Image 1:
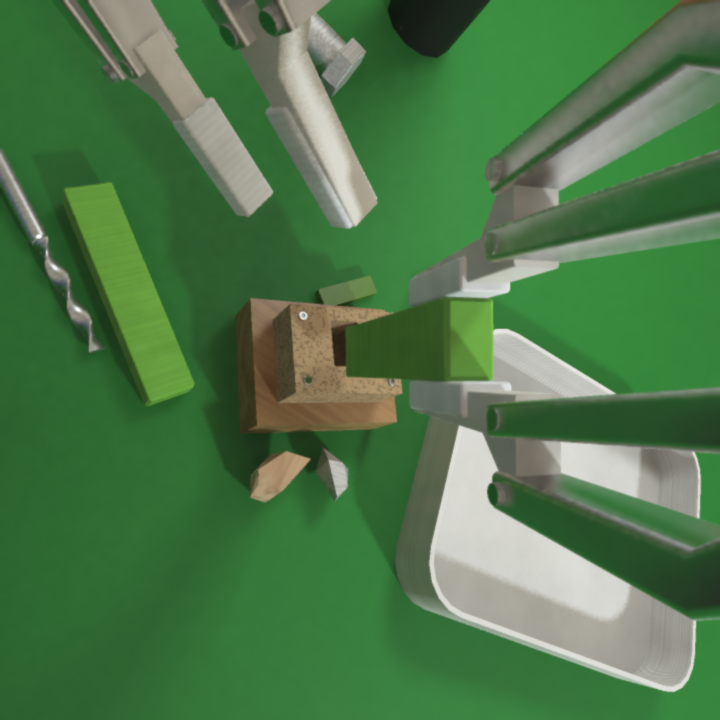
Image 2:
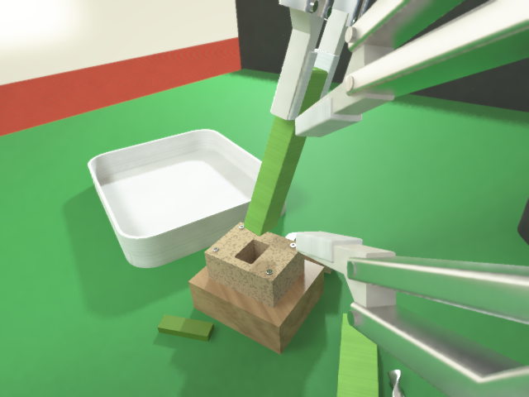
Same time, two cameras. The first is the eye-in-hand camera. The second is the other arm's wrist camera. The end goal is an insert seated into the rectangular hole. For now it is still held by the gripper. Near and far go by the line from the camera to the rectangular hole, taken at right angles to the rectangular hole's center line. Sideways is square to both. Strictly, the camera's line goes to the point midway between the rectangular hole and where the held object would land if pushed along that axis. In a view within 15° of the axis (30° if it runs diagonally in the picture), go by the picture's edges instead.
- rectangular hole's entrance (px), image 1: (346, 343)
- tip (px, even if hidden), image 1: (360, 352)
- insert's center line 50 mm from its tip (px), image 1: (399, 347)
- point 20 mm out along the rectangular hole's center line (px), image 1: (367, 330)
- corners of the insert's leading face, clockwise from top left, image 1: (347, 329), (373, 330), (373, 374), (347, 374)
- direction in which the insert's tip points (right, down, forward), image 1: [-0.27, 0.01, 0.96]
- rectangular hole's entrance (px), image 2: (252, 251)
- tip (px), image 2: (259, 227)
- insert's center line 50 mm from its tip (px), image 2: (281, 157)
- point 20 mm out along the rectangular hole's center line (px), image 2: (250, 226)
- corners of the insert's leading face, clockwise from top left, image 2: (244, 227), (260, 218), (274, 226), (259, 236)
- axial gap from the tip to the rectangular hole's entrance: 15 mm
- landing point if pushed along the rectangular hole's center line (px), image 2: (261, 245)
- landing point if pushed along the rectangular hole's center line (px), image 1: (345, 360)
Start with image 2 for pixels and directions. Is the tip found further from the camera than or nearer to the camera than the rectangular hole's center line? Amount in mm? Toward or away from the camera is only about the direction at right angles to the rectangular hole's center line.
further, 6 mm
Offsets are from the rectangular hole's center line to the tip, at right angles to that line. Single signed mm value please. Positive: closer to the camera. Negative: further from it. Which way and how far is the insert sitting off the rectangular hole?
-6
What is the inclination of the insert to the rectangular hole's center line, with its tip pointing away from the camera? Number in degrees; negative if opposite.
-3
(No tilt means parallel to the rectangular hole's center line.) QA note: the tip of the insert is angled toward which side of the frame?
Left
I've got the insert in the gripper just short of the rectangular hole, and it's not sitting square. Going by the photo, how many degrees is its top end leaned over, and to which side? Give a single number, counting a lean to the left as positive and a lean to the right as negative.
-19°
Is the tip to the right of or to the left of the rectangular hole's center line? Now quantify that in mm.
right, 6 mm
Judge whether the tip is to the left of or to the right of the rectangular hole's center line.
right
